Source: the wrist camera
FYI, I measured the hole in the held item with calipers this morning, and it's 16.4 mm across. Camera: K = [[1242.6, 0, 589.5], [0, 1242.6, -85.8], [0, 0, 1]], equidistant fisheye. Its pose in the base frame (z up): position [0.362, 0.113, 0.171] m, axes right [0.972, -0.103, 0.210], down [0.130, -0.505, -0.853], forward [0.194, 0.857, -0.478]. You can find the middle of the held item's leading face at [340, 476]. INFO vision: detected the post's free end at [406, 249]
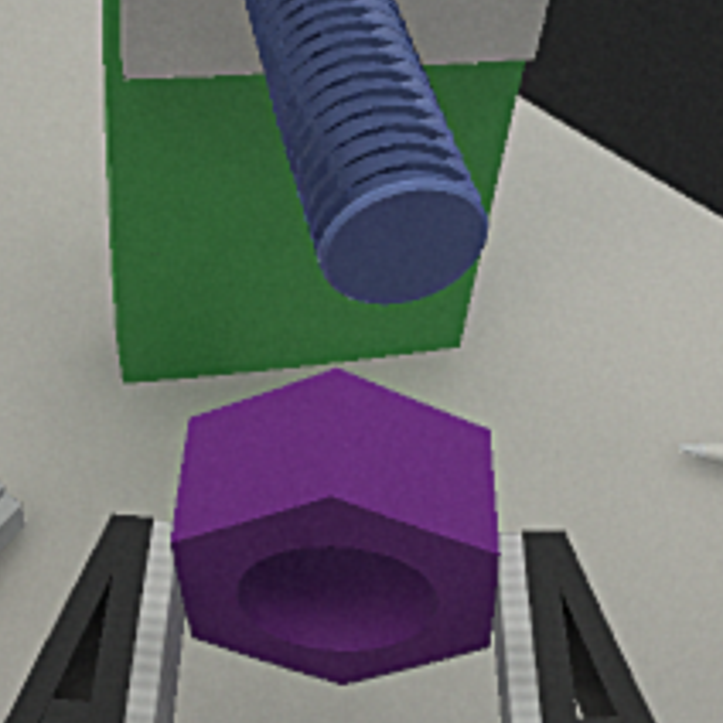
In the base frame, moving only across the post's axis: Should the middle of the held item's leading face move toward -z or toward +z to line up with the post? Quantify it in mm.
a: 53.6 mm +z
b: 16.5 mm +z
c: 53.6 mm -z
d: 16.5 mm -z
b
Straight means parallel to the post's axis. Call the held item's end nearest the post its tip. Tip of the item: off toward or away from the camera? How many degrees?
Away, 9°
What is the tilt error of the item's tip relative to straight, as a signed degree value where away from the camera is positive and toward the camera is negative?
+9°
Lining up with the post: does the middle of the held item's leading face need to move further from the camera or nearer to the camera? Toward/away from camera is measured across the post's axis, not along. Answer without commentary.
nearer
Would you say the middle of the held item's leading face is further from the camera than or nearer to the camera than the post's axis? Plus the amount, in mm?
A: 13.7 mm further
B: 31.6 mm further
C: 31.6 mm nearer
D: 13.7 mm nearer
A
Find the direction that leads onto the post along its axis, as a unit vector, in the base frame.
[-0.27, 0.96, 0.00]
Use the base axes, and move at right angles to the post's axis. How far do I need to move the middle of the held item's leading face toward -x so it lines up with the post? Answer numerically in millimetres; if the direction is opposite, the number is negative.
-7.2
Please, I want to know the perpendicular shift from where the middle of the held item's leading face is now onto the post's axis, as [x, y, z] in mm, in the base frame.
[7.2, 2.1, 16.5]
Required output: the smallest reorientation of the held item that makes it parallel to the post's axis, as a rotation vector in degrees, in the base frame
[4, 1, 16]
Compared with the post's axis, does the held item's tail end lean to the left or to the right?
left
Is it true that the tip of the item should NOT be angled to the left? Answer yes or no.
no
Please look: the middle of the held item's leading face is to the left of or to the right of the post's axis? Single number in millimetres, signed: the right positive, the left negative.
-11.9
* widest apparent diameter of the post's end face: 164 px
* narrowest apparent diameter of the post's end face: 107 px
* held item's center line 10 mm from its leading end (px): [338, 566]
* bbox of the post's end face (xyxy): [326, 189, 485, 304]
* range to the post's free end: 11.0 cm
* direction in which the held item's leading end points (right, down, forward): [-0.12, -0.44, 0.89]
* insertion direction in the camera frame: [-0.37, -0.52, 0.77]
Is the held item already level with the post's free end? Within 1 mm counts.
no
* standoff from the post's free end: 11.7 mm
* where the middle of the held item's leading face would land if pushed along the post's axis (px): [311, 375]
